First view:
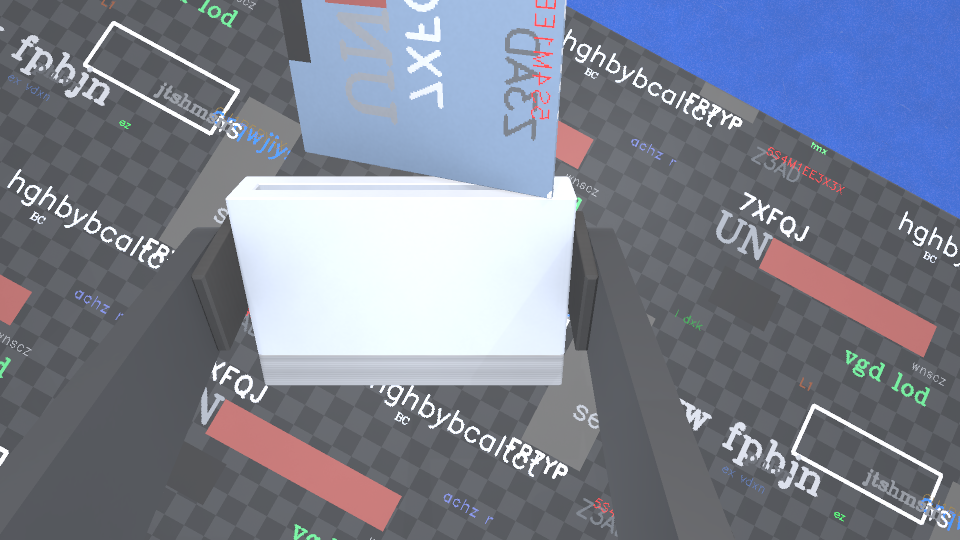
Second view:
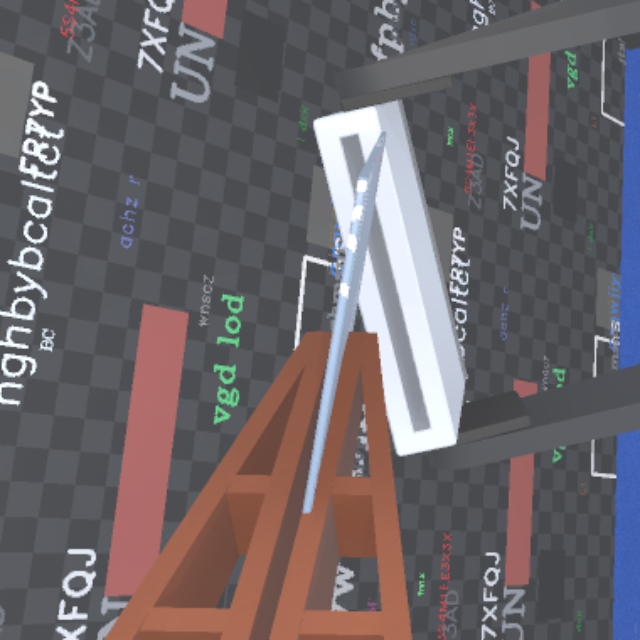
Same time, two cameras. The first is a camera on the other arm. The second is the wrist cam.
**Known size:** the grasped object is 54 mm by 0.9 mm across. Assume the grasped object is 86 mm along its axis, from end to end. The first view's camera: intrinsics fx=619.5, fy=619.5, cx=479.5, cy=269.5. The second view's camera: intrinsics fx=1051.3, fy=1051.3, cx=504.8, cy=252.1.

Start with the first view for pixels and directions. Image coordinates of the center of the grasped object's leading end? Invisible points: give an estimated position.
[420, 173]
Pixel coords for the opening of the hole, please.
[404, 186]
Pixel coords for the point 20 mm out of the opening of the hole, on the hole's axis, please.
[397, 79]
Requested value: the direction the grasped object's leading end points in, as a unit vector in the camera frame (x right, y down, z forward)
[0.00, 0.82, 0.57]
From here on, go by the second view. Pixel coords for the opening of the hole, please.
[386, 287]
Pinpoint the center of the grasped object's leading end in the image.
[359, 278]
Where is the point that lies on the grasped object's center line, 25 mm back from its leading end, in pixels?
[351, 308]
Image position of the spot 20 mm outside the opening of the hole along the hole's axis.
[371, 313]
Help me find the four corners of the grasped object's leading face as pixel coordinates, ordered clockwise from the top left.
[380, 138], [385, 139], [339, 413], [334, 412]
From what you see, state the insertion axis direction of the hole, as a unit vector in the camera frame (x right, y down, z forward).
[0.01, -0.18, 0.98]
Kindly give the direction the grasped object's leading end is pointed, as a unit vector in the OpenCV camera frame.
[-0.09, -0.17, 0.98]
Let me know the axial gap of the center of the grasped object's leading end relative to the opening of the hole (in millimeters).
1.1
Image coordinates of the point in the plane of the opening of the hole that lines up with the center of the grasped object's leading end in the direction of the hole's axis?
[360, 277]
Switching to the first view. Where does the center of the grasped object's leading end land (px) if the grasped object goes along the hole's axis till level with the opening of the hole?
[420, 178]
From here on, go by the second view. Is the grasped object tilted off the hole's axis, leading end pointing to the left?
yes
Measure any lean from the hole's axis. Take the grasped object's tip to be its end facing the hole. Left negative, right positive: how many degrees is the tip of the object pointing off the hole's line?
-5.6°
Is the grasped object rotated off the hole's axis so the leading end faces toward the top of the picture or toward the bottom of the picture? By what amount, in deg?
1.0° down
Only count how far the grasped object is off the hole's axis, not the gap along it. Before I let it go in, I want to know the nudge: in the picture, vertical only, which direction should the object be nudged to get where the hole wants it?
Down
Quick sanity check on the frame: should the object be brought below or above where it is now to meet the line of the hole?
Below
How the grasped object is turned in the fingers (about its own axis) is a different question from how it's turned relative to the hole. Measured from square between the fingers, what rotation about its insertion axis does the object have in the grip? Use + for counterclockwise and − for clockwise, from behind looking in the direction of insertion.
-9.8°
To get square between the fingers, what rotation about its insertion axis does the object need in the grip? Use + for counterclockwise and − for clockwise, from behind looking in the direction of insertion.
9.8°
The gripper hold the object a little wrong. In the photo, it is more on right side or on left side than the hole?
Left side
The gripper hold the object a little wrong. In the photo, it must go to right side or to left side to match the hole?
Right side
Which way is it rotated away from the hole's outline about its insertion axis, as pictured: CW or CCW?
CW
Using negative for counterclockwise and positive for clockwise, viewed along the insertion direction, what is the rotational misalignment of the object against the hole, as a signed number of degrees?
+23.3°
